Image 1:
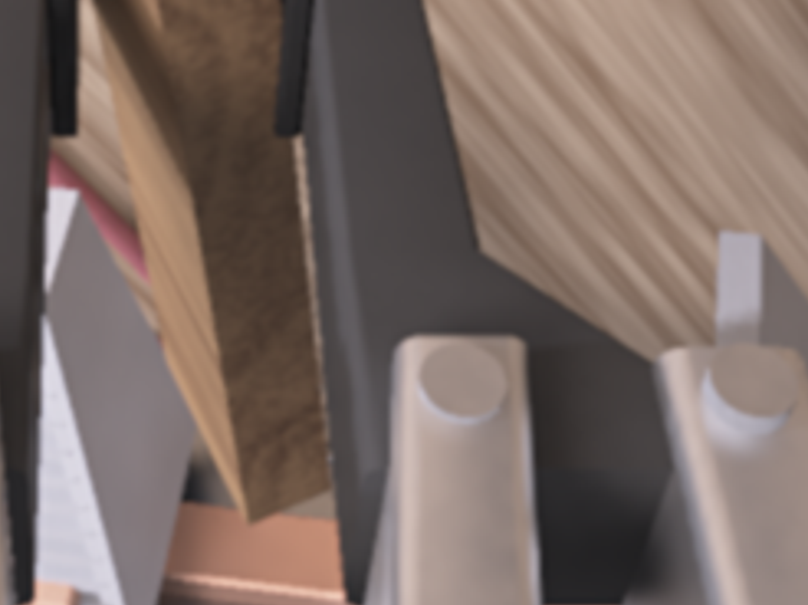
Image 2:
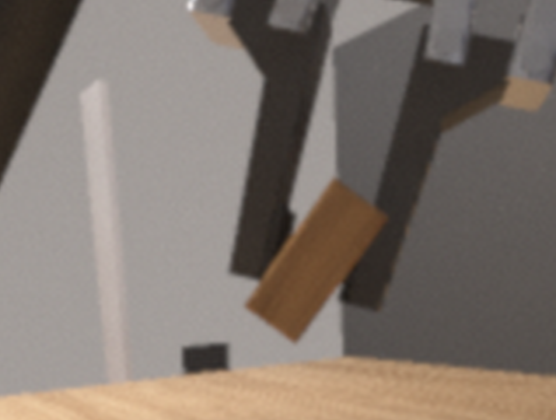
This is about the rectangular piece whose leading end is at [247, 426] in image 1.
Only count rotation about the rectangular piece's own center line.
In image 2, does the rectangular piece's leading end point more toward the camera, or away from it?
toward

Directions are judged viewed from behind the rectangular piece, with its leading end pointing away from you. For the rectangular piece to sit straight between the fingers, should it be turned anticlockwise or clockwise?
clockwise
